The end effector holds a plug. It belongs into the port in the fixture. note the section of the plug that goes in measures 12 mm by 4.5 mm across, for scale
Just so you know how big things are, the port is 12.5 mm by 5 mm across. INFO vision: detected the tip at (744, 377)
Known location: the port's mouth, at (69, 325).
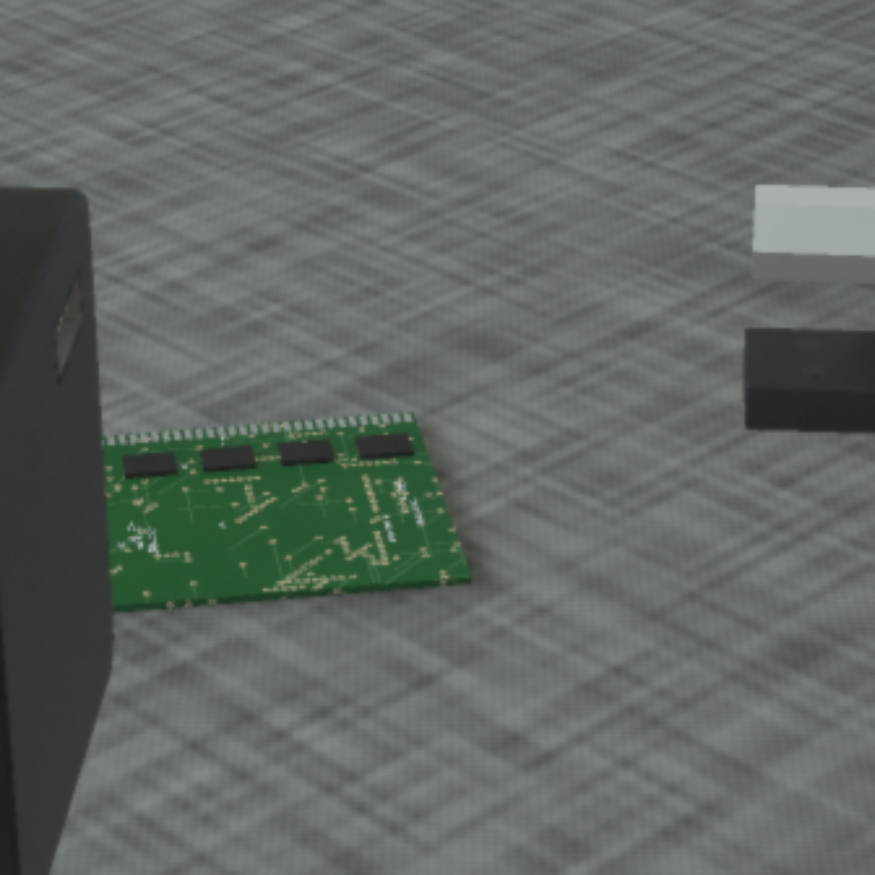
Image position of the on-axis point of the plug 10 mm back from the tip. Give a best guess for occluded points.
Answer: (859, 381)
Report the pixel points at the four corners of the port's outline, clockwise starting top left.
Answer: (79, 273), (81, 320), (58, 379), (55, 330)
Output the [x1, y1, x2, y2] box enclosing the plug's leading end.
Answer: [743, 326, 746, 431]
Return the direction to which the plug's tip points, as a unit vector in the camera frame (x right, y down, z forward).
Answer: [-0.98, -0.03, 0.19]
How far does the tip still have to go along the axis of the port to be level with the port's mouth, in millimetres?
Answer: 63 mm
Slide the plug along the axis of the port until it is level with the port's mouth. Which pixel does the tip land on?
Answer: (59, 358)
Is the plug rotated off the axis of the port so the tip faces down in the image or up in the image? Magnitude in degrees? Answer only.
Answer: 0°
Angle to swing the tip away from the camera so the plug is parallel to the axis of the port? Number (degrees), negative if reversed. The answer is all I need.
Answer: 0
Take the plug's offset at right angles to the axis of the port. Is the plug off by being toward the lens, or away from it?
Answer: Toward the lens, 4 mm.
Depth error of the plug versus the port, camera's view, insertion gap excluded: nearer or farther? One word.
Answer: nearer
